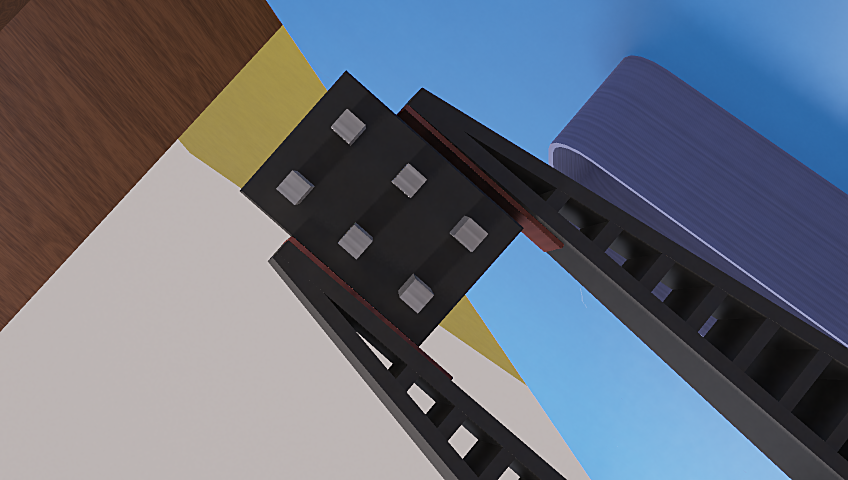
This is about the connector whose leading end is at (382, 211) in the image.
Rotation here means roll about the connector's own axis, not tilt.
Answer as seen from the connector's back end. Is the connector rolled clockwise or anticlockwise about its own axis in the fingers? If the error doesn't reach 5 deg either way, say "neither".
neither
